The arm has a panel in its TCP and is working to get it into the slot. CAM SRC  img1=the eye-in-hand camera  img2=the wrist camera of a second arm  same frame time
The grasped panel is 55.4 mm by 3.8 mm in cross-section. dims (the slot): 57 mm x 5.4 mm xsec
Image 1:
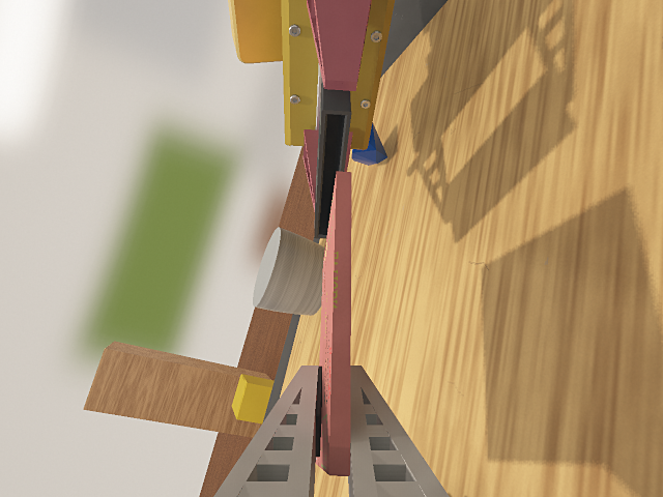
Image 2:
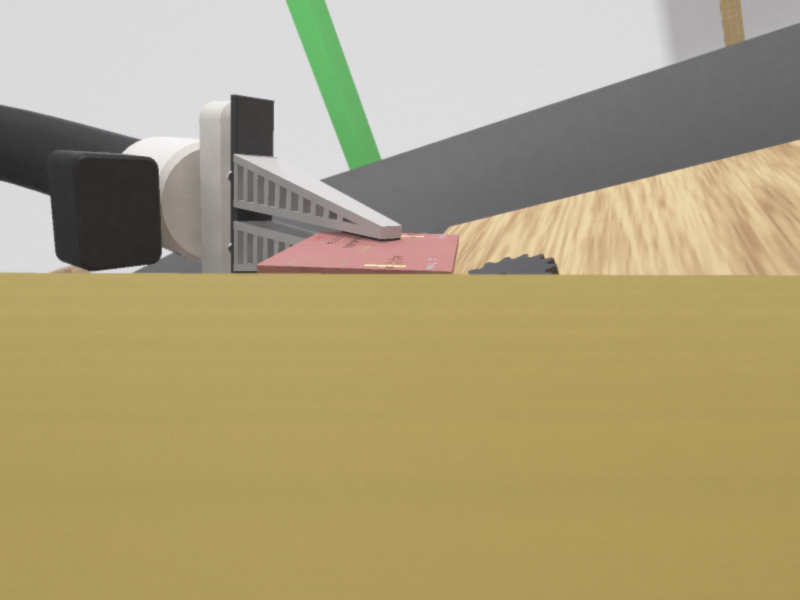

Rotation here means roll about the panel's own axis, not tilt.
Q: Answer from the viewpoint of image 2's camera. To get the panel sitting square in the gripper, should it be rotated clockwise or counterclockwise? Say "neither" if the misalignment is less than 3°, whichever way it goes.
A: clockwise
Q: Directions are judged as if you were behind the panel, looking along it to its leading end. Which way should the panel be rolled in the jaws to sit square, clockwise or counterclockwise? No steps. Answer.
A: counterclockwise
